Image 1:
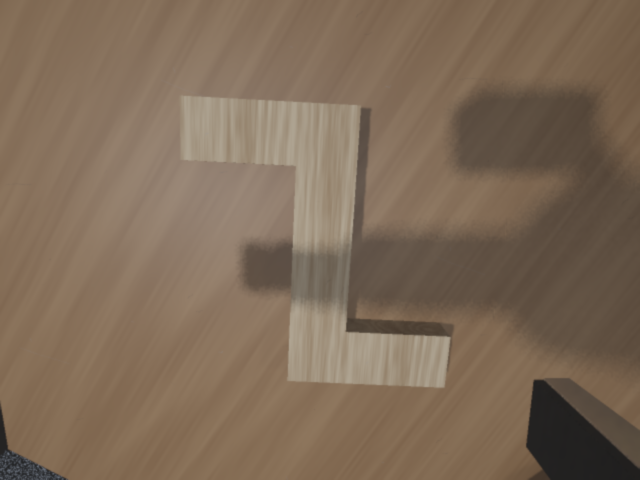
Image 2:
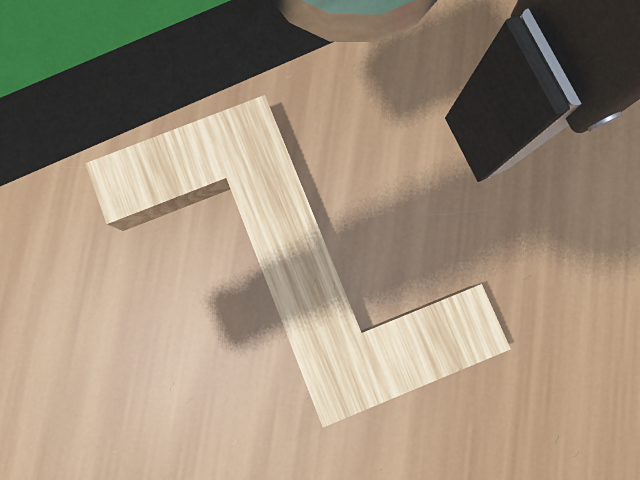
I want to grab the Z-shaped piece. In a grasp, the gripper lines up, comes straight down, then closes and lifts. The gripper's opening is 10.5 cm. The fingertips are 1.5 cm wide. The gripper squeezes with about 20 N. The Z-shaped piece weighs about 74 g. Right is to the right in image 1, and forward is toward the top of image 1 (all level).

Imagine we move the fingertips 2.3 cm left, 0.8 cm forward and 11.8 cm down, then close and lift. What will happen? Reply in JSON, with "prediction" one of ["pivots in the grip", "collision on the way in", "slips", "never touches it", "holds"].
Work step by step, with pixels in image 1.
Open fingertips: [146, 250] and [356, 250]
Their height above the table: 1.0 cm
Way in: clear.
The fingers overlap it by 0.8 cm from their tips.
Width at the pads: 2.7 cm
Once gripped, the pads press on it head-on.
Weight: about 74 g
Center of mass: [321, 248], 0.0 cm horizontally from the middle of where it's gripped
The pads can hold that.
Answer: {"prediction": "holds"}
